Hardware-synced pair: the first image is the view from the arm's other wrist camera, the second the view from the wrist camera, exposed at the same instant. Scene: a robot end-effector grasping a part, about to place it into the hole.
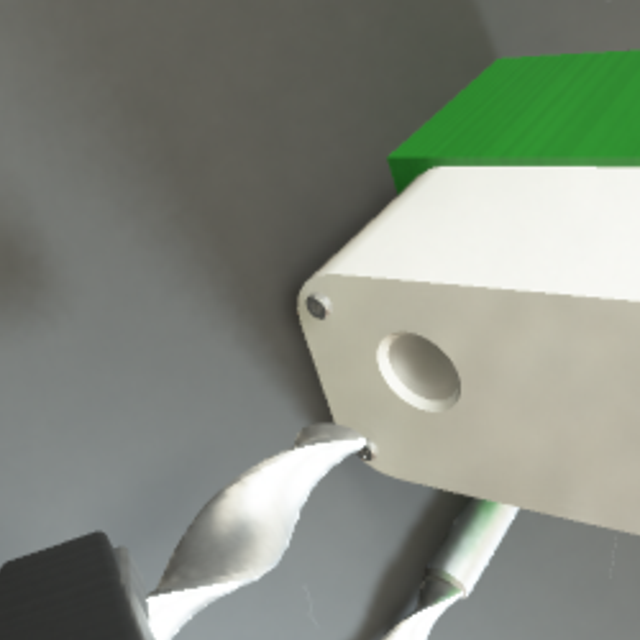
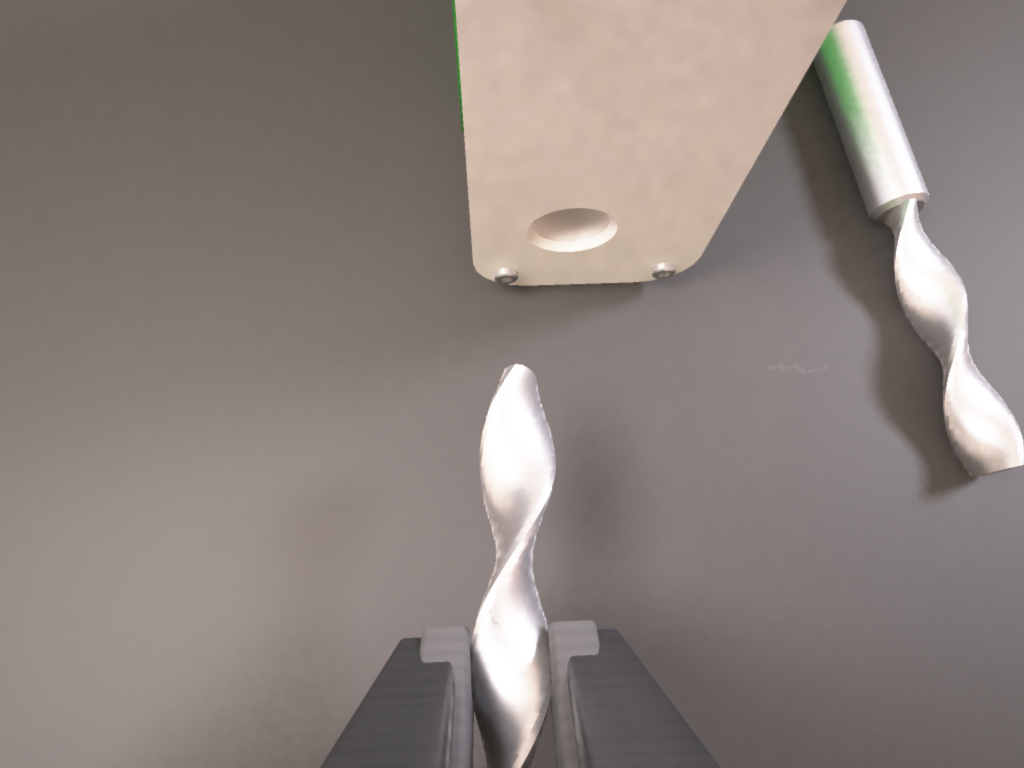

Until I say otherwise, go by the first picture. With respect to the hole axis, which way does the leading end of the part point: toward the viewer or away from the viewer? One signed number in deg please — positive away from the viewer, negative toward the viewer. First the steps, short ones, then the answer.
Leading end at [330, 439]
30 mm back along its center line: [172, 604]
If it were straight, that would be at [161, 613]
The difference has a component of 11.4 px toward the viewer
At about 3.29 px/mm, that's 11.4 / 3.29 = 3.5 mm
Its back end leans asin(3.5 / 30) = 7° that way, so its leading end points away from the viewer
=> 7
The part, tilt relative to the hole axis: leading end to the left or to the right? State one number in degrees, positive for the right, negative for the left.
0
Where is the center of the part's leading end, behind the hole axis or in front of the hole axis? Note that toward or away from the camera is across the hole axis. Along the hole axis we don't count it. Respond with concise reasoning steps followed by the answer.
The first picture: leading end at [330, 439], hole at [418, 372]
The second picture: leading end at [520, 378], hole at [572, 231]
Let g be the gap along the axis, d the offset away from the first picture's camera, and s the offset to the right in the first picture
s ≈ -2.8 mm
In the first picture it looks 12.7 mm out along the axis: 0.77 g + 0.64 d + 0.01 s = 12.7
In the second picture it looks -8.5 mm across the axis (right is positive): 0.61 d + 0.79 s = -8.5
Solving: g = 25.1 mm, d = -10.3 mm
=> in front
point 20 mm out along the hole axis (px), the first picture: [339, 462]
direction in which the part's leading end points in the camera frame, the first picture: [0.66, -0.47, 0.59]
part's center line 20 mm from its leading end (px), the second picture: [515, 524]
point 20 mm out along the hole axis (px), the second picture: [581, 353]
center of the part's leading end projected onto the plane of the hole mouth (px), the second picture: [512, 215]
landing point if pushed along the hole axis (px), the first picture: [436, 321]
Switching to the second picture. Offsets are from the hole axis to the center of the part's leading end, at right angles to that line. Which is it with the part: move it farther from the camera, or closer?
Move it farther from the camera, 6.3 mm.
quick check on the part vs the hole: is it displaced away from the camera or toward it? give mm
toward the camera, 6.3 mm
